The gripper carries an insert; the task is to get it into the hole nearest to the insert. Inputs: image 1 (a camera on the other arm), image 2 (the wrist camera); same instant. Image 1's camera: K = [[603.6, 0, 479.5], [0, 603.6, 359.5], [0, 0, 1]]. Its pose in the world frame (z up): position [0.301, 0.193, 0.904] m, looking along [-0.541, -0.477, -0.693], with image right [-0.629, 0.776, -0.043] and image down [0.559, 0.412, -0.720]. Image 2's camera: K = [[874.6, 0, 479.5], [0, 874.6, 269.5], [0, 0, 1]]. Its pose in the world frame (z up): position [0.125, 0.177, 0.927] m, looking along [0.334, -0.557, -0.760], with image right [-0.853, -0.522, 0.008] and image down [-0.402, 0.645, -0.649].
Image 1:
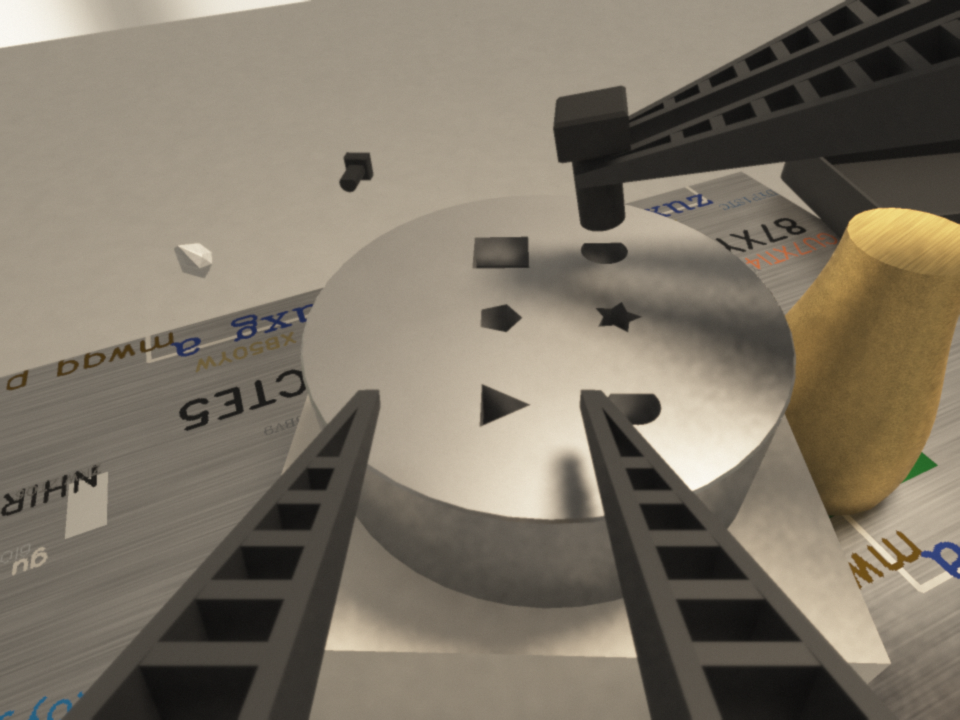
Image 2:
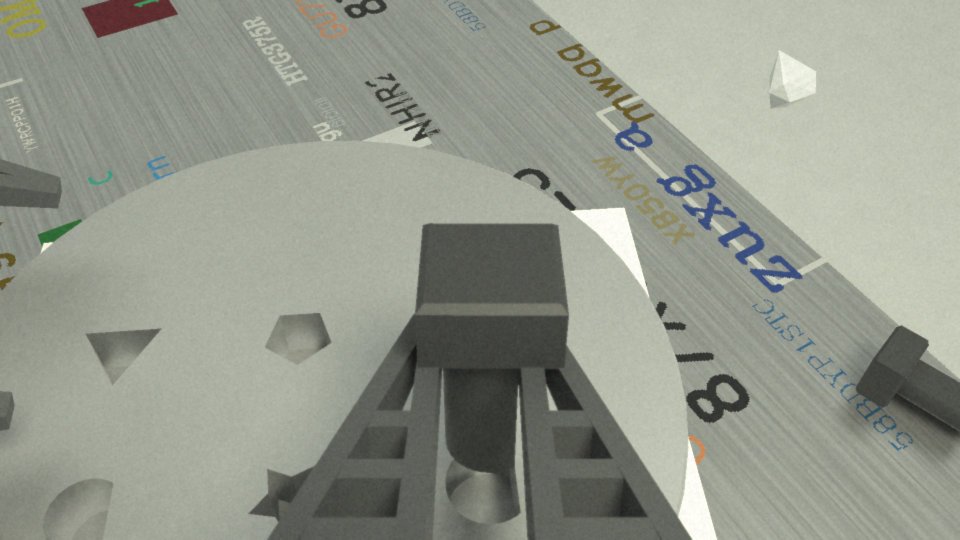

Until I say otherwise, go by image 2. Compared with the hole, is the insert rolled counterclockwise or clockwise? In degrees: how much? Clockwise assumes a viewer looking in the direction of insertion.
clockwise, 5.3°
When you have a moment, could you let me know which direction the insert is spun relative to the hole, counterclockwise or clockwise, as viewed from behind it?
Clockwise
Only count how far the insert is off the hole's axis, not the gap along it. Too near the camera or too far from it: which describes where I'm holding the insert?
Too far from it.
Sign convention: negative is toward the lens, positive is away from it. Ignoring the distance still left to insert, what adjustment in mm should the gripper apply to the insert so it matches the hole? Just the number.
-2
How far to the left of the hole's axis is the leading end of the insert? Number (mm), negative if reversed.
0
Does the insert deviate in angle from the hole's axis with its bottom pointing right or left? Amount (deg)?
right, 0.7°
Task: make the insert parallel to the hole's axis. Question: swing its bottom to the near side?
no
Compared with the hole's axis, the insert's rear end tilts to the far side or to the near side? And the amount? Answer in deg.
far side, 10.8°
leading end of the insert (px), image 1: (602, 219)
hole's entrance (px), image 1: (604, 250)
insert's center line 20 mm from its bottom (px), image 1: (595, 156)
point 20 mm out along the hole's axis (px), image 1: (611, 191)
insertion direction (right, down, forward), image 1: [0.04, 0.72, 0.69]
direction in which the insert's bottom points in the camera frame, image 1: [0.23, 0.71, 0.66]
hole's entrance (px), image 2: (489, 481)
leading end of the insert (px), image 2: (488, 439)
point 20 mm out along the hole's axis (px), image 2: (492, 417)
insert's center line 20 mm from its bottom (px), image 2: (490, 343)
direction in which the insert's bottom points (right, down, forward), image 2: [0.00, 0.78, 0.62]
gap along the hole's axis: 11 mm
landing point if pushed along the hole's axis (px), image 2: (487, 473)
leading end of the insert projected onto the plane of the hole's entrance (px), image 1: (599, 251)
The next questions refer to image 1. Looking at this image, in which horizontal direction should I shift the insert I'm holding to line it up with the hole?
To the right.
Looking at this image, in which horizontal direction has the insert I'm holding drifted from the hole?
To the left.
